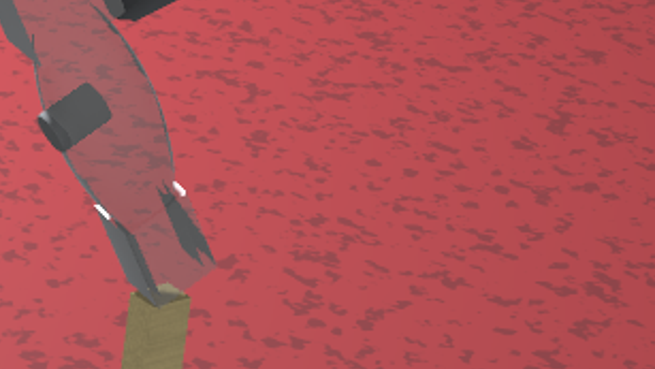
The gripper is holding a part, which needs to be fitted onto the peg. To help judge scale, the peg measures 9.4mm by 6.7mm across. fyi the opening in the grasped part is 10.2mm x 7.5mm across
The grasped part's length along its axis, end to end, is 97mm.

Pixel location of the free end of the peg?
(160, 294)
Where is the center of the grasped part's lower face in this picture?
(172, 273)
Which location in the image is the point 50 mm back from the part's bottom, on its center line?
(92, 86)
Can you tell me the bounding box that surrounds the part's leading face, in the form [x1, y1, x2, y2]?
[126, 237, 218, 310]
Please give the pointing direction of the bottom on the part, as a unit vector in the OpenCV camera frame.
[0.36, 0.76, 0.54]
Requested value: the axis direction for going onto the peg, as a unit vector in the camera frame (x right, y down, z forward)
[-0.07, 0.95, 0.30]
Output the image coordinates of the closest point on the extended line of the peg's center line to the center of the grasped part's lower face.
(163, 275)
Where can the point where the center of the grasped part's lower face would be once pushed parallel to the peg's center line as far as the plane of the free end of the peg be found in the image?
(169, 292)
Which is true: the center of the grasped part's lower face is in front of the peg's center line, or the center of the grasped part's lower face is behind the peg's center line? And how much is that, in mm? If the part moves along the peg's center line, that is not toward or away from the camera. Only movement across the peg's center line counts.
behind, 1.5 mm
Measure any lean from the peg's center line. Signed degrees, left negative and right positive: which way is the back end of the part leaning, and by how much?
-21°
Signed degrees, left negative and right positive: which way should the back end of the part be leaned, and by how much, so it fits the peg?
+21°
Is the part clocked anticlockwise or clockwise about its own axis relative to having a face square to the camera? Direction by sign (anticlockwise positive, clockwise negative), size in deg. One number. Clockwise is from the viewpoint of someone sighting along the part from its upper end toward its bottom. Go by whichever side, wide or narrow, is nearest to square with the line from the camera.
19
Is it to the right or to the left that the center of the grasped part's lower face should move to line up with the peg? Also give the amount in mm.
left, 1.6 mm
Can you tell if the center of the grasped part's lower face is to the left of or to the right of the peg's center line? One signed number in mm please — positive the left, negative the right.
-1.6
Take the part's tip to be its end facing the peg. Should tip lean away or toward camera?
toward
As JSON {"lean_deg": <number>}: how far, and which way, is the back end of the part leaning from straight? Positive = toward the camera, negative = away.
{"lean_deg": 23}
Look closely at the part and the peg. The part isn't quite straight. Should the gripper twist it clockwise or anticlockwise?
anticlockwise
